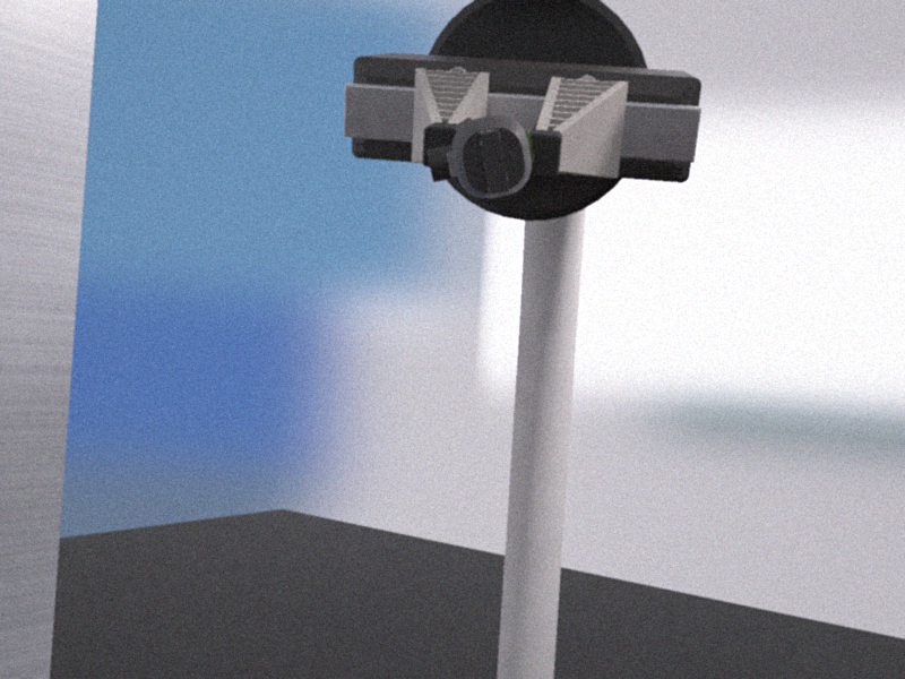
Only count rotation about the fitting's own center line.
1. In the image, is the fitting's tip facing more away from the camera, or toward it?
Toward
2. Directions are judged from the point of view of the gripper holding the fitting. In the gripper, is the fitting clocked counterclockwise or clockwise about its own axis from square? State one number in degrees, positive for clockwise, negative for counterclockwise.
15
